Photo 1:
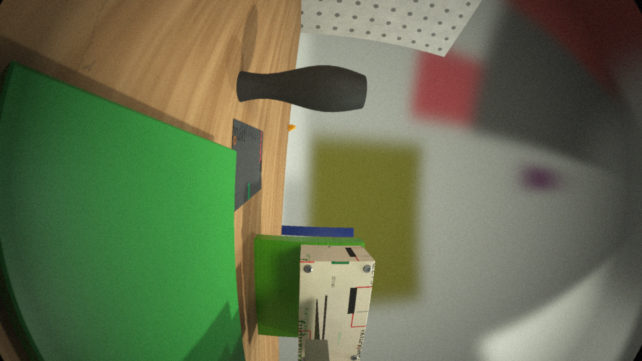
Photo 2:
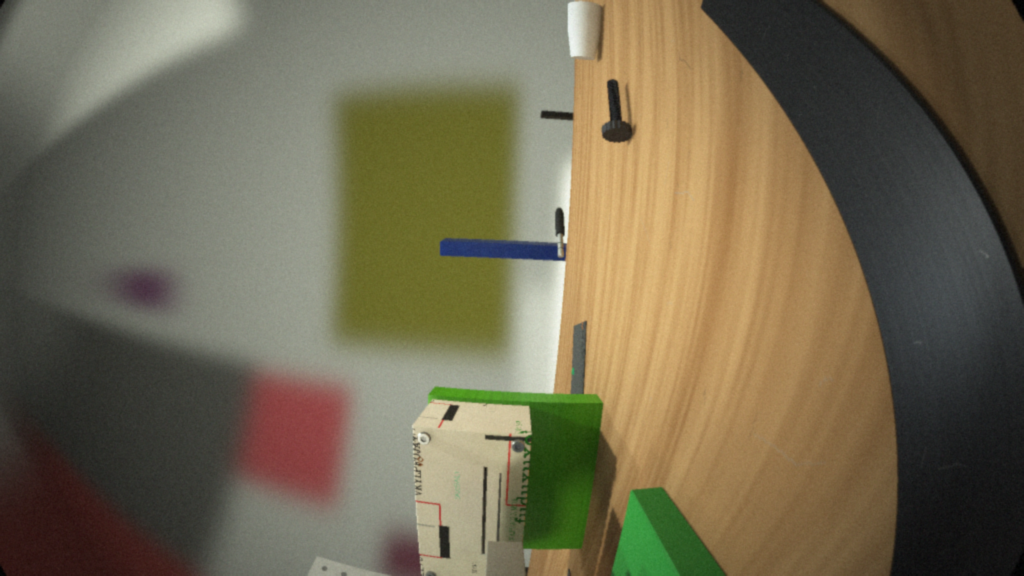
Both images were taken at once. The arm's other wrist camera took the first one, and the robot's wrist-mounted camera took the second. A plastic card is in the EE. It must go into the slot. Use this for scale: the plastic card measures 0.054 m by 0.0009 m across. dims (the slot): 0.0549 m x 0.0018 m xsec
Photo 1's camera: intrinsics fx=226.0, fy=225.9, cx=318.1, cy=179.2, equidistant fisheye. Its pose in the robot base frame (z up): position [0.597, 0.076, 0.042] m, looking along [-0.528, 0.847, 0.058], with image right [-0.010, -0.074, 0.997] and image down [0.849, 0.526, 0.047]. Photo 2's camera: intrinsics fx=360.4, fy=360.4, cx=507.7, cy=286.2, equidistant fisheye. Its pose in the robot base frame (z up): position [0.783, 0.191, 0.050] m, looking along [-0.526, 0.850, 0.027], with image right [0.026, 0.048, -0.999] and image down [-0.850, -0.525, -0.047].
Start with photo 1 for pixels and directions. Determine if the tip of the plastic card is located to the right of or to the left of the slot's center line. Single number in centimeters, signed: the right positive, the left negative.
-0.7

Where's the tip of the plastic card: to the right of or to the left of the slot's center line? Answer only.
left

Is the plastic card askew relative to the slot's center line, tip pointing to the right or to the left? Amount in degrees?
right, 2°
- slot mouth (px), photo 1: (324, 324)
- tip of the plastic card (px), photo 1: (315, 328)
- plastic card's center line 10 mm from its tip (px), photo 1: (315, 335)
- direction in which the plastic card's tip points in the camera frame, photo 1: [-0.03, 0.02, 1.00]
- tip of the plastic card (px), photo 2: (498, 519)
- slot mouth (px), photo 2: (484, 514)
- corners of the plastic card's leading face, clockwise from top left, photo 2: (499, 475), (501, 475), (497, 556), (495, 556)
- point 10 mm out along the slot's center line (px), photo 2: (482, 526)
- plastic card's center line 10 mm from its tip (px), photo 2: (497, 531)
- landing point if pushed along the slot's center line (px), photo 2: (498, 514)
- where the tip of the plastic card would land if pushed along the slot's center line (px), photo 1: (315, 325)
